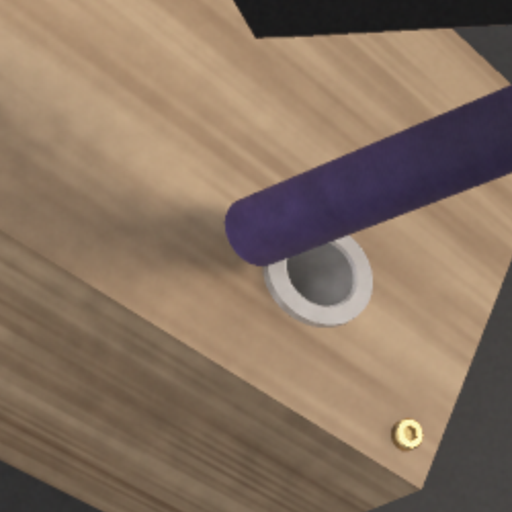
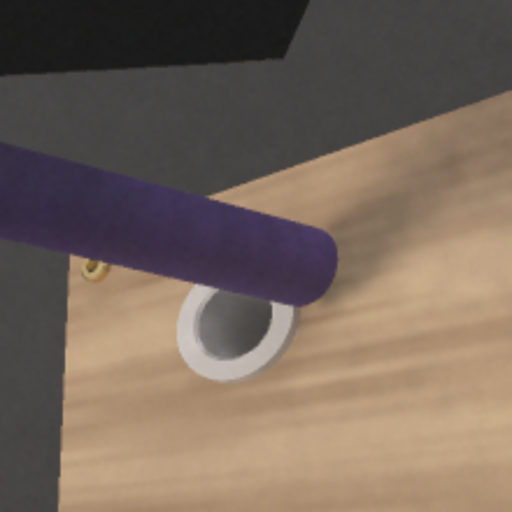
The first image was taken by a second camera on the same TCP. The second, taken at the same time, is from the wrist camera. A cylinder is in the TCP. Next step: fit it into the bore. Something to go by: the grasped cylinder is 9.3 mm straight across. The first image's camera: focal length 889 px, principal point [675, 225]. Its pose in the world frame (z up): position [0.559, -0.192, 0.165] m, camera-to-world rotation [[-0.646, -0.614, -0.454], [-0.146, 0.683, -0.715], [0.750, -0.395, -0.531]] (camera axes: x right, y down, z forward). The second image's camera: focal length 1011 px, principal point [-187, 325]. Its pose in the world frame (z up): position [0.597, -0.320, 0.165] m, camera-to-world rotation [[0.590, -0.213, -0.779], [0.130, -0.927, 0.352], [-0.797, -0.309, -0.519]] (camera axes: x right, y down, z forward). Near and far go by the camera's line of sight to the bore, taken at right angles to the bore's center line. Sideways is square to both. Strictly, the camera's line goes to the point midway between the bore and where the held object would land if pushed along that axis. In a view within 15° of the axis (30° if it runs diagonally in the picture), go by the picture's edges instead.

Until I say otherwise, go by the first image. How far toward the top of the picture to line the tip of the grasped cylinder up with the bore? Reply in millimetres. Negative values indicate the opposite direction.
-9.3

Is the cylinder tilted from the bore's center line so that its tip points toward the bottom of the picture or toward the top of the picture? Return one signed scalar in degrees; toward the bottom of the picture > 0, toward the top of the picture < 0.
-12

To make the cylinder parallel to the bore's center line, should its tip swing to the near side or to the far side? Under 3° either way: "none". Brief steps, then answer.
If it were straight, the cylinder would be seen about 37° from end-on
It's seen about 46° from end-on
Its back end leans 46 - 37 = 9° to the far side, so its tip points to the near side
=> far side

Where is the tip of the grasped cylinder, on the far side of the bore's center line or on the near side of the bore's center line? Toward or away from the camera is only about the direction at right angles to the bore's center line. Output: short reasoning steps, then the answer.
The first image: tip at [255, 232], bore at [322, 271]
The second image: tip at [303, 267], bore at [232, 318]
Let g be the gap along the axis, d the offset away from the first image's camera, and s the offset downward in the first image
s ≈ -9.3 mm
In the first image it looks -3.6 mm out along the axis: 0.62 g + 0.79 d + 0.04 s = -3.6
In the second image it looks -3.6 mm out along the axis: 0.62 g - 0.28 d + 0.73 s = -3.6
Solving: g = 2.4 mm, d = -6.0 mm
=> near side

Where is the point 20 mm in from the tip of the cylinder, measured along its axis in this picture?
[374, 184]

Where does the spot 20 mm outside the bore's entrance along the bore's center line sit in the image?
[407, 213]

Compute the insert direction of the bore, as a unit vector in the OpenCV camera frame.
[-0.75, 0.40, 0.53]

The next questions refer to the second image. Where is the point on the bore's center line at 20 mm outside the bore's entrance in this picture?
[129, 263]

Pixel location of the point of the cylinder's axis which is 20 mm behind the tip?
[163, 231]

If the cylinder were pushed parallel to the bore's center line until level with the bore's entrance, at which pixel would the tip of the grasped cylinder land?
[315, 274]

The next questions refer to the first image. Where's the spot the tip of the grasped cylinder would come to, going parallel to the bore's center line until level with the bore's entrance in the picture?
[245, 239]

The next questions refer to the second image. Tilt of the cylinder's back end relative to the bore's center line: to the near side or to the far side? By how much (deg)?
7° to the far side

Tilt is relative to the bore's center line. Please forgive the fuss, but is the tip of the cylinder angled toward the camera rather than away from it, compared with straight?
Yes
